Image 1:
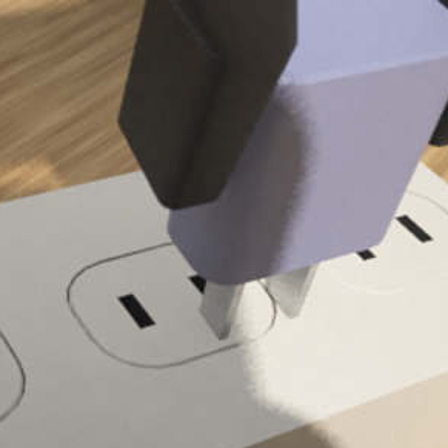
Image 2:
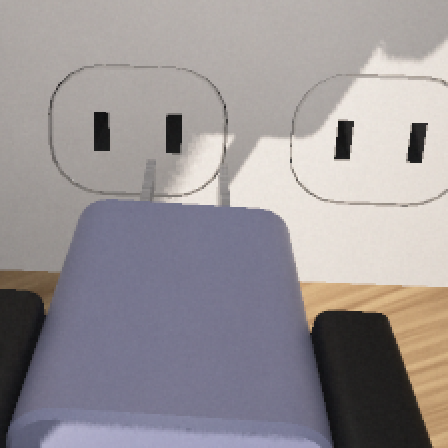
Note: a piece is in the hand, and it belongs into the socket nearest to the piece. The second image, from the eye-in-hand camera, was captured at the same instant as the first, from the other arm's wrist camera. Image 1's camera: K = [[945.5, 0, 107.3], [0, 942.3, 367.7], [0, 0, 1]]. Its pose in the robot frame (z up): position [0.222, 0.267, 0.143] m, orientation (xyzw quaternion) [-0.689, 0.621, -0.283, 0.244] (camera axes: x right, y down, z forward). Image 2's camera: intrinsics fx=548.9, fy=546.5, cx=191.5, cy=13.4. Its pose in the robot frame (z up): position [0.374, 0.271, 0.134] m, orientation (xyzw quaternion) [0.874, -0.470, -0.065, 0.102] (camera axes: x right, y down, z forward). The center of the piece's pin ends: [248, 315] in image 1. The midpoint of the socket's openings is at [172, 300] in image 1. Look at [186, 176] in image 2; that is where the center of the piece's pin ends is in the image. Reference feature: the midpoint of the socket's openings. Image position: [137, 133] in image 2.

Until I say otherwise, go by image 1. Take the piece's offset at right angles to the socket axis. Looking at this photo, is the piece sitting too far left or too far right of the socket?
It's sitting too far right.
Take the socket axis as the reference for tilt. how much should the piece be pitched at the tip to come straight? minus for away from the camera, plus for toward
+3.5°
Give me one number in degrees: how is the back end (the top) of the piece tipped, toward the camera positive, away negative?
+3.5°
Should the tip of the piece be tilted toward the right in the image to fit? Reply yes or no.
yes
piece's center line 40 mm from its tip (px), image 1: [324, 90]
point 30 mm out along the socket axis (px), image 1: [203, 131]
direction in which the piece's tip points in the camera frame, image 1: [-0.11, 0.63, 0.76]
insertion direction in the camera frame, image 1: [-0.09, 0.69, 0.72]
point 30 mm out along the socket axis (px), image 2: [110, 243]
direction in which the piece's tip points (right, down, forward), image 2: [0.03, -0.31, 0.95]
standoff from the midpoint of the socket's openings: 0.4 mm
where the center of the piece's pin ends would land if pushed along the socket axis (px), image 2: [186, 175]
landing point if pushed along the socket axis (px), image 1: [247, 317]
